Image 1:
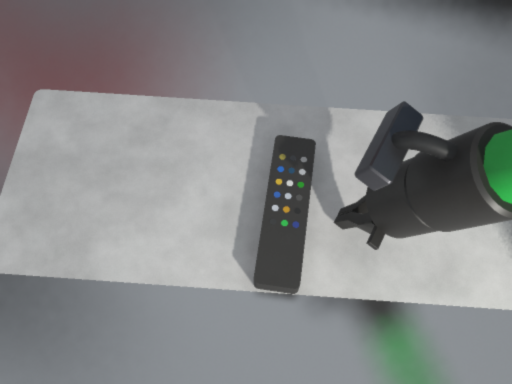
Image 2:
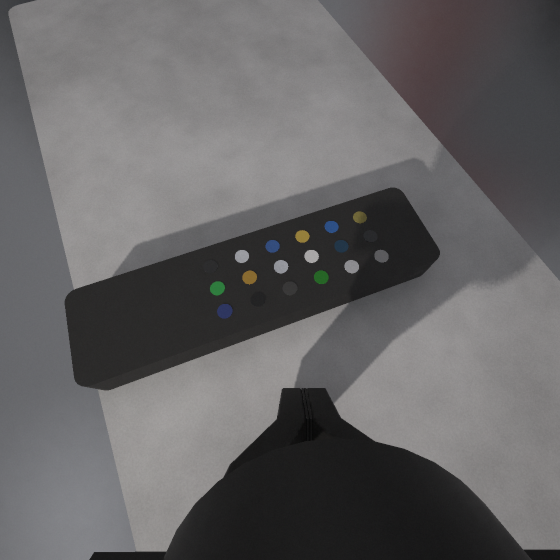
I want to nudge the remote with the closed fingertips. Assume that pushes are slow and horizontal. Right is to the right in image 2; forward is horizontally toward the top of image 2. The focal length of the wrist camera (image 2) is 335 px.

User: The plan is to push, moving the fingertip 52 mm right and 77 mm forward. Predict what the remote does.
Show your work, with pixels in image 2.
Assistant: The push goes from (303, 403) to (397, 251).
In image 2, it goes mostly up.
The center of mass is at (258, 282).
The push's line passes right of the center of mass.
Pushing up, right of the center of mass, turns it counterclockwise.
Answer: It slides, and turns counterclockwise by about 10° (seen from above).
